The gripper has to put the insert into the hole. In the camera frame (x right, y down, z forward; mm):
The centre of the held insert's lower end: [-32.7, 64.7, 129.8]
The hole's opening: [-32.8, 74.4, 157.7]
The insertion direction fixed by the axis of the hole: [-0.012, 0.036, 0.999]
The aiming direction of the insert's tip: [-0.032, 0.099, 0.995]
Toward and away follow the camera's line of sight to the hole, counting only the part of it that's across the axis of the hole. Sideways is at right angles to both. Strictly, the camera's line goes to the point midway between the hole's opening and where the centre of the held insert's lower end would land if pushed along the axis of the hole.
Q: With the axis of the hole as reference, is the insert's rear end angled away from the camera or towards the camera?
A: Towards
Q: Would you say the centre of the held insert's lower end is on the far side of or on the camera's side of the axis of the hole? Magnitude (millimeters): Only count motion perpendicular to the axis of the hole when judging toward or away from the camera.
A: Camera's side, 8 mm
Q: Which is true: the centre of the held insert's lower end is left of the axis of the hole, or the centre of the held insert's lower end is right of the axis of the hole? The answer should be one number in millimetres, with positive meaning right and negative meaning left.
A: -4
